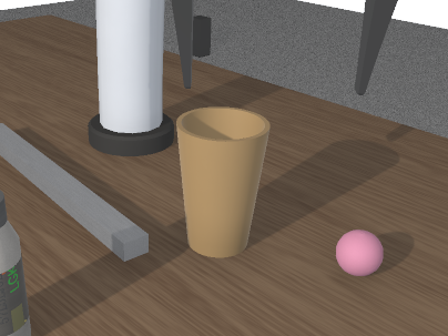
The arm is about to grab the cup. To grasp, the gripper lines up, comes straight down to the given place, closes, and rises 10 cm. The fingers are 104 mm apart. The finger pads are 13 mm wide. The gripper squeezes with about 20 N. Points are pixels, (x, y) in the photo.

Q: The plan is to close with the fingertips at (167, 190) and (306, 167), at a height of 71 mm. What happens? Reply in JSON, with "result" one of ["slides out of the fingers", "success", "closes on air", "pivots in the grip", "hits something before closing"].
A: {"result": "slides out of the fingers"}
